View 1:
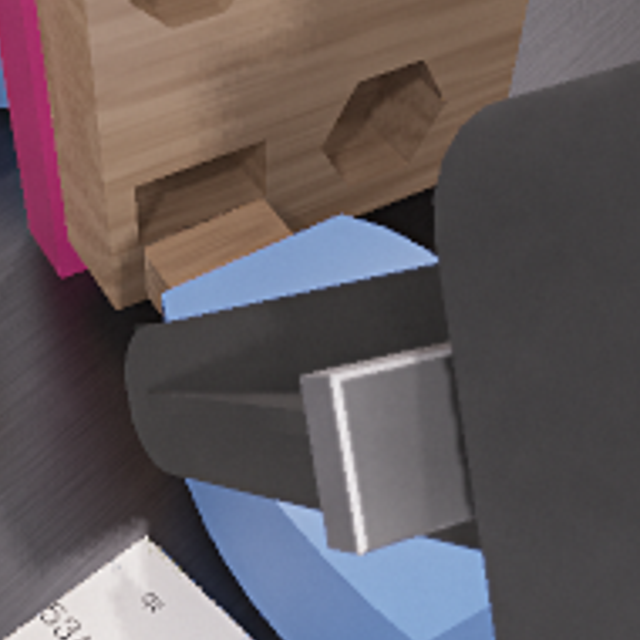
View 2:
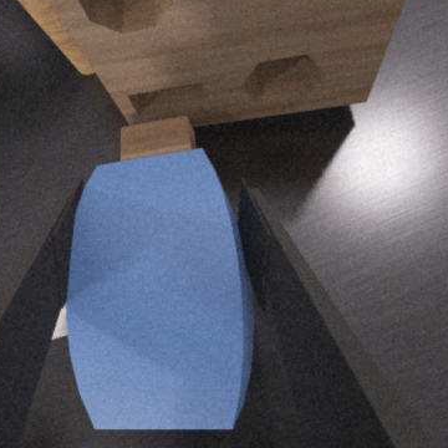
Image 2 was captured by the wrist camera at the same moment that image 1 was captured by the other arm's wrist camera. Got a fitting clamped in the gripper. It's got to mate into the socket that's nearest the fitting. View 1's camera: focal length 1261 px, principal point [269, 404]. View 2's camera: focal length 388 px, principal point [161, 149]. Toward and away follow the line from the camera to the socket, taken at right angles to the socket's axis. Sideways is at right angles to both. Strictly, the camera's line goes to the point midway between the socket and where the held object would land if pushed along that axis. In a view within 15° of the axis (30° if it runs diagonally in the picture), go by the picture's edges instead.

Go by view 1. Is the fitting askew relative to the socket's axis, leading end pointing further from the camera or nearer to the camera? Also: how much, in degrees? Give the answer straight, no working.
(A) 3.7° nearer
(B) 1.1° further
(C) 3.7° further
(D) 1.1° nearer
A
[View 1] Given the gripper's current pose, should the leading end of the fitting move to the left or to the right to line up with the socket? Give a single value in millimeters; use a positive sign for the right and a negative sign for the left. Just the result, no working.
+6.0
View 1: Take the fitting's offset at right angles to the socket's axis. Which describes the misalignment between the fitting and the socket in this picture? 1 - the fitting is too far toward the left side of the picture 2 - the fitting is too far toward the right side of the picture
1
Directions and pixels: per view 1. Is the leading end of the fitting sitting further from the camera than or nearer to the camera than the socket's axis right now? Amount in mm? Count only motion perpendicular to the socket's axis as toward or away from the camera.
0.6 mm further
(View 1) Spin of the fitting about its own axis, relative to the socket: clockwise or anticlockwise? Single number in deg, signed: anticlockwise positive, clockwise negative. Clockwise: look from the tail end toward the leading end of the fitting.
+1.7
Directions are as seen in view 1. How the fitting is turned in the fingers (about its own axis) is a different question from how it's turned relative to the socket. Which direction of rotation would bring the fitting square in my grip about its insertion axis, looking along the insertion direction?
Clockwise
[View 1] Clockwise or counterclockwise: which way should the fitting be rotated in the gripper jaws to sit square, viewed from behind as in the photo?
Clockwise
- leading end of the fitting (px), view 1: [202, 244]
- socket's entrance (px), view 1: [202, 192]
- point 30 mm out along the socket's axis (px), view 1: [284, 292]
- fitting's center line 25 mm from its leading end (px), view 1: [273, 335]
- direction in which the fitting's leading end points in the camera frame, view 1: [-0.52, -0.70, 0.48]
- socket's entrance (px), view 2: [168, 100]
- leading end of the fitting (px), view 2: [157, 127]
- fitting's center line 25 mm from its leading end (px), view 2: [161, 191]
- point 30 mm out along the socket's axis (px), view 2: [170, 173]
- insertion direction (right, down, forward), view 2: [-0.02, -0.89, 0.46]
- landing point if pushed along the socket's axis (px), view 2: [157, 106]
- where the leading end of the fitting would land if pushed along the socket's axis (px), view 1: [179, 213]
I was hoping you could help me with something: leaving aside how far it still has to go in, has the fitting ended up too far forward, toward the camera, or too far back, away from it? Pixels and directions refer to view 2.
back
